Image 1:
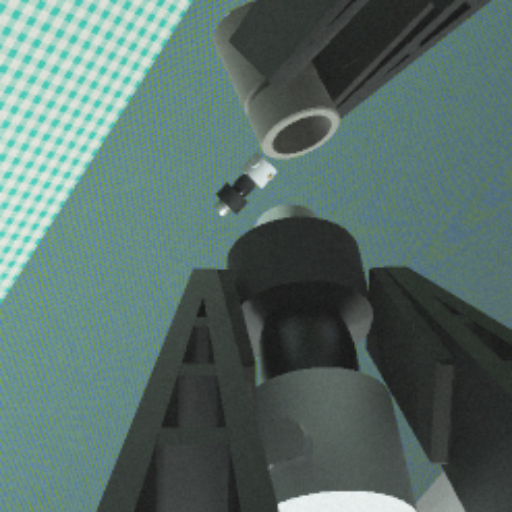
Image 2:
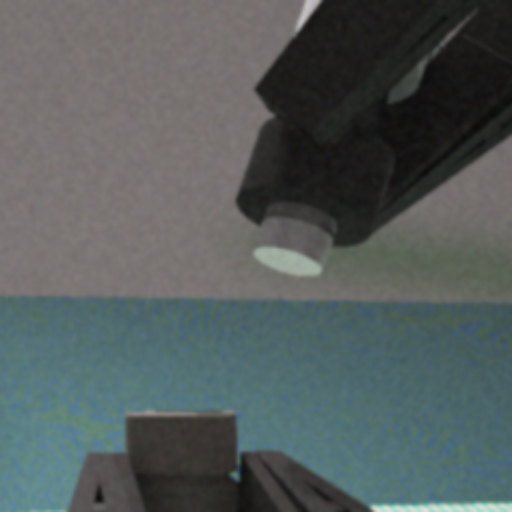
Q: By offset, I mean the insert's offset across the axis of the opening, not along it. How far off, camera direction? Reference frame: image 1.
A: 16 mm too close to the camera.

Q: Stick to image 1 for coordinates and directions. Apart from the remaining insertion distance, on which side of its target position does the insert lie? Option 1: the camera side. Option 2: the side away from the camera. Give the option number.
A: 1

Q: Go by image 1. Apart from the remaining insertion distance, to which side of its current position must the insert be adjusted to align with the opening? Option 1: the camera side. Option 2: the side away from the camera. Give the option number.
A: 2

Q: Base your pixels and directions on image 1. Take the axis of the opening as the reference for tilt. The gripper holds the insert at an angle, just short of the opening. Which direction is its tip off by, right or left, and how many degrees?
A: Right, 11 degrees

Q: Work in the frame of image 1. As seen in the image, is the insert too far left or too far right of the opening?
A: Too far left

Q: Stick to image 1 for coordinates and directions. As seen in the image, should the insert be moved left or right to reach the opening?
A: Right

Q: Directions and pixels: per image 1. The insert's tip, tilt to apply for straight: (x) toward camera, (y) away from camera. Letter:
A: x

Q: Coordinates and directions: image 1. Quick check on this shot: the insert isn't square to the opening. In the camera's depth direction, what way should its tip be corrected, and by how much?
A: Toward the camera, 19°
